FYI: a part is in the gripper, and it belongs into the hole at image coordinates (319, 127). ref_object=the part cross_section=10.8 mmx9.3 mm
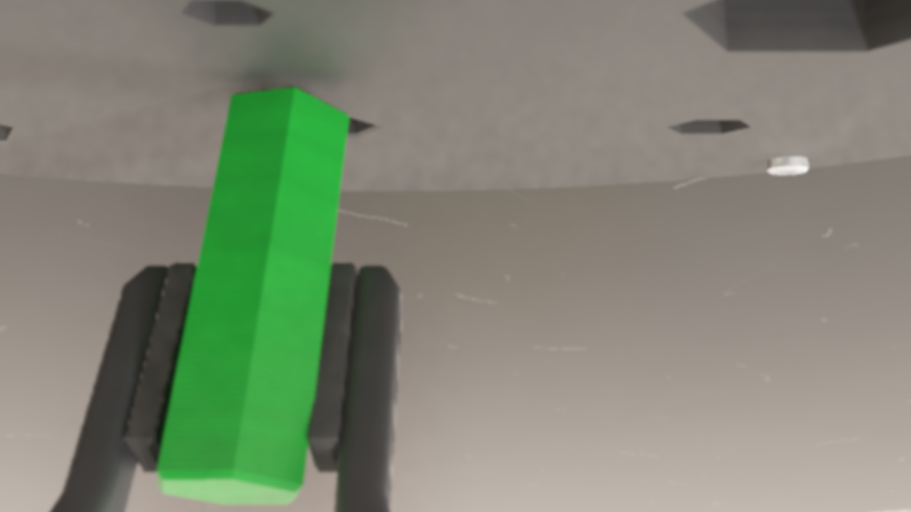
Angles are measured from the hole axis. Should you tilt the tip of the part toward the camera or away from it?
toward
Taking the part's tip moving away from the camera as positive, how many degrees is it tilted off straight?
18.8°
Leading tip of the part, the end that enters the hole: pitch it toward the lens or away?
Toward the lens
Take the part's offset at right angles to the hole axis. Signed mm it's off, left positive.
2.7 mm
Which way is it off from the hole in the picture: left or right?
Left
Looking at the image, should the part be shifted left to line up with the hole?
No
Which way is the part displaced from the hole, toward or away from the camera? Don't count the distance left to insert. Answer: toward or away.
toward
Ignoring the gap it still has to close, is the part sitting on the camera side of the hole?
Yes
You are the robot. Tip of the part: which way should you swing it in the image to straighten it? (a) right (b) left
b
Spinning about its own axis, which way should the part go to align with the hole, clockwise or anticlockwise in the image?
It should go clockwise.
